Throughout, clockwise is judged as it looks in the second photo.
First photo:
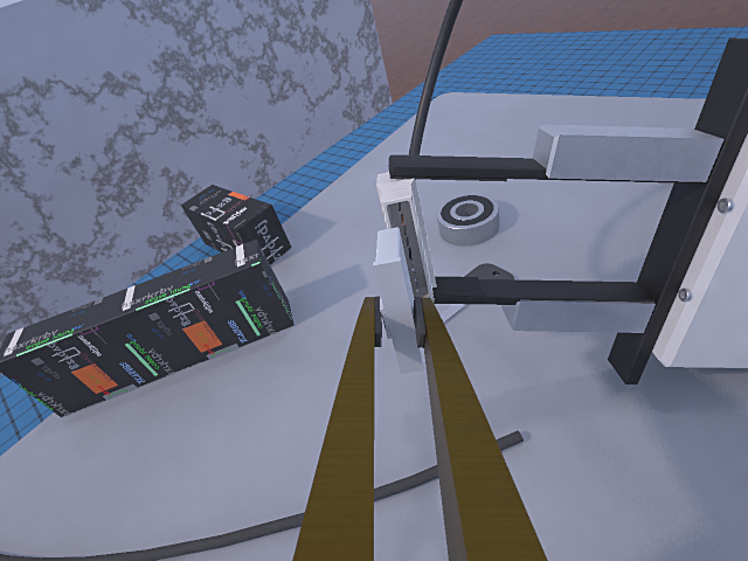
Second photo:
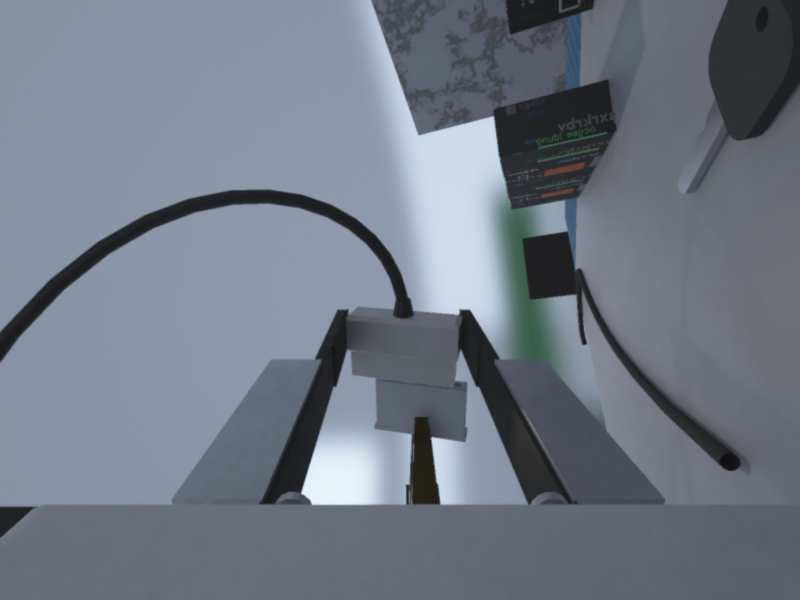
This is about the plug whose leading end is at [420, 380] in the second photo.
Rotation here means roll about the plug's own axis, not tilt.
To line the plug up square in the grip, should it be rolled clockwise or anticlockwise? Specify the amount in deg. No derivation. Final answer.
anticlockwise, 14°
